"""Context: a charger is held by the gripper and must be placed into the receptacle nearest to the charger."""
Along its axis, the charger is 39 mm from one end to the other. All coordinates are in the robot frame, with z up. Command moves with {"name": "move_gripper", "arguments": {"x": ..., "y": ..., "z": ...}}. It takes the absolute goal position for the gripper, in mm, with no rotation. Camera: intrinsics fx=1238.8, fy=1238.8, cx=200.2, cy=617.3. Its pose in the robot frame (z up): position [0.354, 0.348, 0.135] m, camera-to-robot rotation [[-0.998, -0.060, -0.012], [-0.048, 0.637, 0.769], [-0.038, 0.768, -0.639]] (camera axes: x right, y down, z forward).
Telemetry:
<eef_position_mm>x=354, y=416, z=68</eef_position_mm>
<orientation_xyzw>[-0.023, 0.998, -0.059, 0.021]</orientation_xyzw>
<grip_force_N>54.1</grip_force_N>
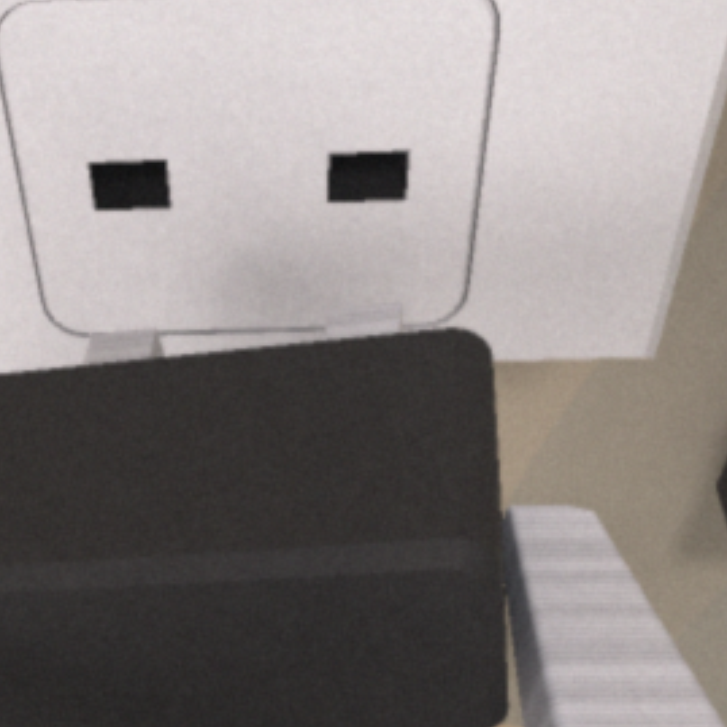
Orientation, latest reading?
[-0.023, 0.998, -0.059, 0.021]

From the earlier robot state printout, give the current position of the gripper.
x=354, y=416, z=68

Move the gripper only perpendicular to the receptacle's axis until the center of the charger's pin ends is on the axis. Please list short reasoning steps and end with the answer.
Now at x=354, y=416, z=68
Move by x=1, y=-8, z=0
x: 354 + 1 = 355
y: 416 - 8 = 408
z: 68 + 0 = 68
=> {"name": "move_gripper", "arguments": {"x": 355, "y": 408, "z": 68}}

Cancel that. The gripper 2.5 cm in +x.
{"name": "move_gripper", "arguments": {"x": 379, "y": 416, "z": 68}}
